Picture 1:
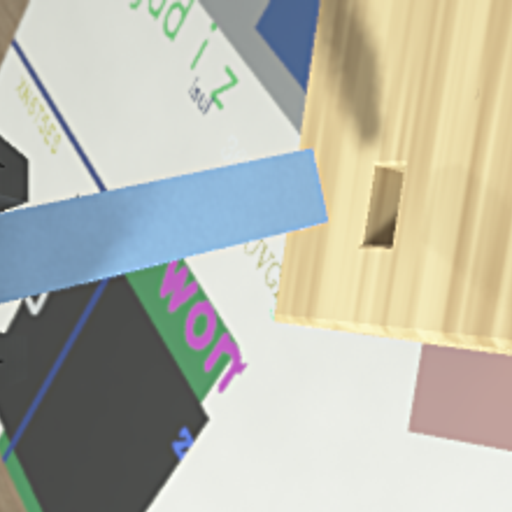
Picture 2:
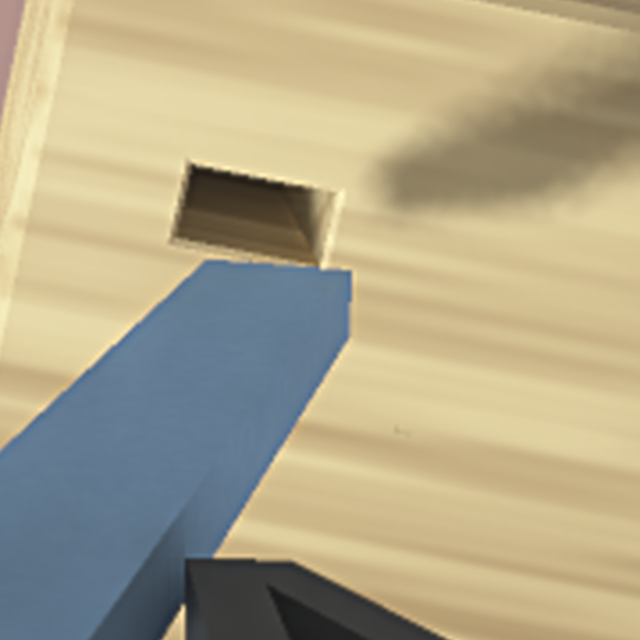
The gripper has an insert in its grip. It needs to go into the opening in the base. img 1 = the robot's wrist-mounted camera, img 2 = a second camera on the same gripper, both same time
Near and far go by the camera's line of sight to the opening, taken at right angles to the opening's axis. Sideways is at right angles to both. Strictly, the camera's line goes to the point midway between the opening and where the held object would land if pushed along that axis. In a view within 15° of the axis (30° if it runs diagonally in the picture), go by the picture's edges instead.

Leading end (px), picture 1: [309, 188]
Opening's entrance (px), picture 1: [381, 204]
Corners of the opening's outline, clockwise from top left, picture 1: [373, 164], [403, 164], [390, 245], [360, 244]
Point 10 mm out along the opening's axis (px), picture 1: [316, 189]
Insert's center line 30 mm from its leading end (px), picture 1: [70, 243]
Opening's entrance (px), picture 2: [257, 217]
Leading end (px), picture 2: [277, 297]
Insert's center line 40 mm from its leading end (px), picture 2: [55, 564]
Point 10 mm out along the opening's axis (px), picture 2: [280, 267]
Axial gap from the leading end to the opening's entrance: 0.0119 m
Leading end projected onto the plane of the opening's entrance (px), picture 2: [250, 233]
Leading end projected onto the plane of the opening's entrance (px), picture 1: [388, 206]
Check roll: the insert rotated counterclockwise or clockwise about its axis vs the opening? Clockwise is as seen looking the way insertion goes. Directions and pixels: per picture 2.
Counterclockwise
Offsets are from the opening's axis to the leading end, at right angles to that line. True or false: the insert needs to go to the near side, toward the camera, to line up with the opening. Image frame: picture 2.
True
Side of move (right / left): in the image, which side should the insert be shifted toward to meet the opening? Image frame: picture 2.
Right
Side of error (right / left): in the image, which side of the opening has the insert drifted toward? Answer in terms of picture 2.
Left
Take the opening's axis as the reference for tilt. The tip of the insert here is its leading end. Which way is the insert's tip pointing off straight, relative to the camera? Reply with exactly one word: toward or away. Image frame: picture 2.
away
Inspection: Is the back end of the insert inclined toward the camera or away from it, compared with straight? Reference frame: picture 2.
The back end is inclined 11.6° toward the camera.
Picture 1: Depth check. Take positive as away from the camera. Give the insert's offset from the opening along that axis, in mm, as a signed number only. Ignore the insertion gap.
-1.1
